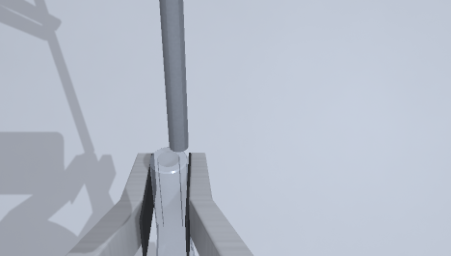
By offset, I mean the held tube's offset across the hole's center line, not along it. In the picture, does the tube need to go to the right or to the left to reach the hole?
It needs to go to the left.
